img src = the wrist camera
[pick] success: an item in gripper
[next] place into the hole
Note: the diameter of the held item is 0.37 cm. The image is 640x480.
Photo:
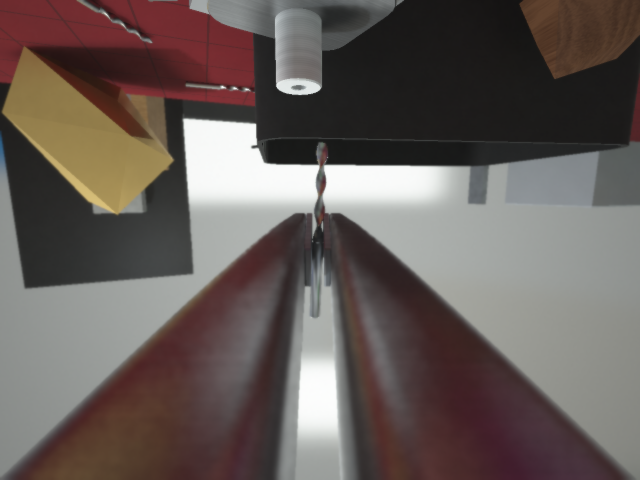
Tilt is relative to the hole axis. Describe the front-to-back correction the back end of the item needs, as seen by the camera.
Leaning away from the camera
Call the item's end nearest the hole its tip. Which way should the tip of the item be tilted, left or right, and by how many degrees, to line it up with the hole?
Left, 3 degrees
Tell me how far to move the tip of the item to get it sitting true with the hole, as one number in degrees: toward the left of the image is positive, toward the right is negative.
3°
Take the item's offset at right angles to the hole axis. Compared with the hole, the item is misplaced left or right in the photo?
Right
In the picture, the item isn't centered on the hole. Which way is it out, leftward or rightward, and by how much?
Rightward, 7 mm
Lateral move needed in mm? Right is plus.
-7 mm
